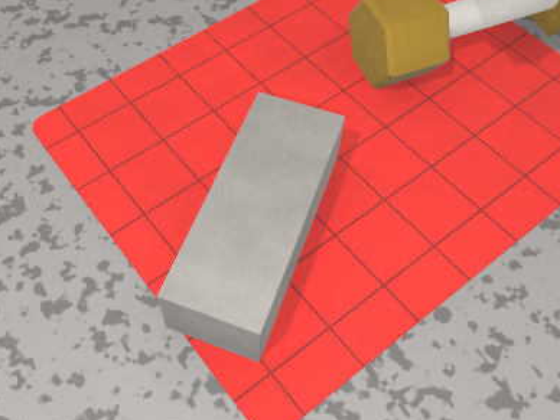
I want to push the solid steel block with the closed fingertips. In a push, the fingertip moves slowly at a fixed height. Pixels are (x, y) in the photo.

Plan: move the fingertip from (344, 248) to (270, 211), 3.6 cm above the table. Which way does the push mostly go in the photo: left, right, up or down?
left

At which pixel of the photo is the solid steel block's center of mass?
(258, 217)

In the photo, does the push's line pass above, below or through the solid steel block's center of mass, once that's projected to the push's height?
Through it

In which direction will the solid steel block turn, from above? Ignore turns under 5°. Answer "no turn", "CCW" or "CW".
no turn
